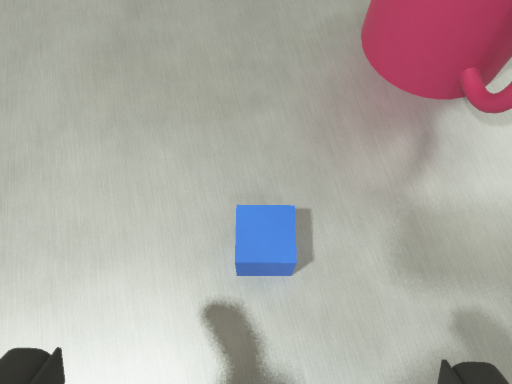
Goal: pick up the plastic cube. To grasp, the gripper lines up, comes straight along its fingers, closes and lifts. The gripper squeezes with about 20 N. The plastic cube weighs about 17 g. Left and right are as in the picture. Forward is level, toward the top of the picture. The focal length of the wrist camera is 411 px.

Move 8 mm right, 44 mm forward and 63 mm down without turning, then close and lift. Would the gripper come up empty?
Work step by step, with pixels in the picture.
Open fingertips: (166, 254) and (376, 261)
Their height above the table: 33 mm
Way in: clear.
Between the pads: nothing. They close 4 mm short of it.
Answer: Yes.

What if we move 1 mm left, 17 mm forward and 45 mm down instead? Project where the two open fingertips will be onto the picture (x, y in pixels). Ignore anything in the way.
(122, 313) and (372, 321)

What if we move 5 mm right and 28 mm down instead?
(120, 366) and (415, 375)
